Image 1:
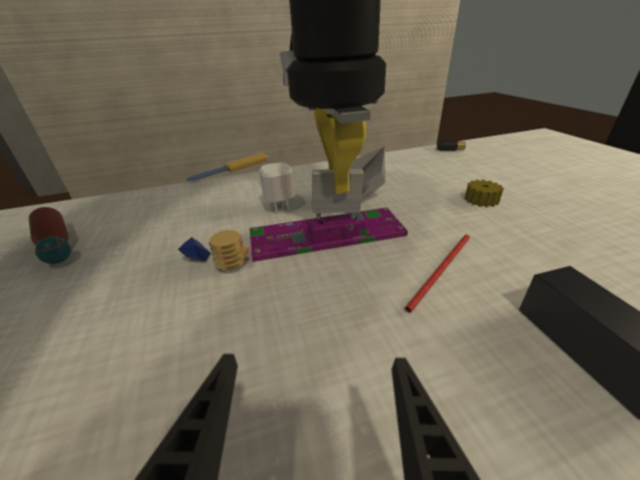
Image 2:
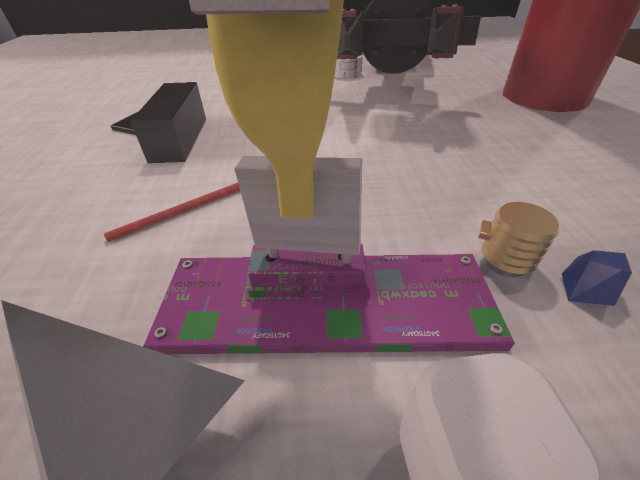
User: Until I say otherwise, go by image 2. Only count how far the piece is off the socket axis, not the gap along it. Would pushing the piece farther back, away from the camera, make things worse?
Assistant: No

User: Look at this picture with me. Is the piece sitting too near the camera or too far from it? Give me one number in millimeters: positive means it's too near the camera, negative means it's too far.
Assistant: +2 mm

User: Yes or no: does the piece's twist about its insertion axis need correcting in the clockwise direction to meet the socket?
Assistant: No

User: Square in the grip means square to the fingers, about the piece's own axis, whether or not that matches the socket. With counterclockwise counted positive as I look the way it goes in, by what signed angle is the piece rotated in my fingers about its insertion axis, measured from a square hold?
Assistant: -10°

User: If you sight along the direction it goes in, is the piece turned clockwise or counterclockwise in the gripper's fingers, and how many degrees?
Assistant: Clockwise, 10 degrees

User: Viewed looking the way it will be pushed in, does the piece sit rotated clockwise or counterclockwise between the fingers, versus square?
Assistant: clockwise

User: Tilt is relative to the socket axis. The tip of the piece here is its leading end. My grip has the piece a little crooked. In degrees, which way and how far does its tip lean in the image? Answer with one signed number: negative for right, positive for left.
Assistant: -3°

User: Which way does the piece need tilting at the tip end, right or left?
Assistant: Left

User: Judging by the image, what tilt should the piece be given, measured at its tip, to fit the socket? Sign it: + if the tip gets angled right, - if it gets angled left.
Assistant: -3°

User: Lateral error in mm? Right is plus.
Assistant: 1 mm
